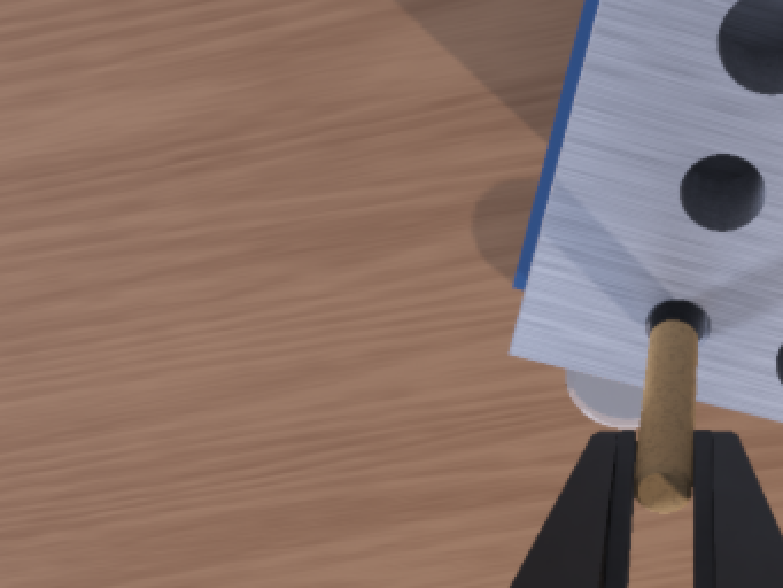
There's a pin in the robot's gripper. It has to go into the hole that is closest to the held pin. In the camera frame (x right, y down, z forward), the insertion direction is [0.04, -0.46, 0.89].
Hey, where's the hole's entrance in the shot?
[678, 326]

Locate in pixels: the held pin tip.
[673, 339]

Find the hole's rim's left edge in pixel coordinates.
[649, 325]

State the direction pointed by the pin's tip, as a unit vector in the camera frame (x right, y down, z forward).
[0.05, -0.43, 0.90]

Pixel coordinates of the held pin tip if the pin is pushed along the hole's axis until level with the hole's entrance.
[674, 328]

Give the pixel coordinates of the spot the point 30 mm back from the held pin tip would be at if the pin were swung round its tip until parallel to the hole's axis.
[667, 469]

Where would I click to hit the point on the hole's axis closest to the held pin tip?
[677, 336]

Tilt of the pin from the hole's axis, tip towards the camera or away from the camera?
away

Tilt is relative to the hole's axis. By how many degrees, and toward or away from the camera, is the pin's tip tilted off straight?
2 degrees, away from the camera.
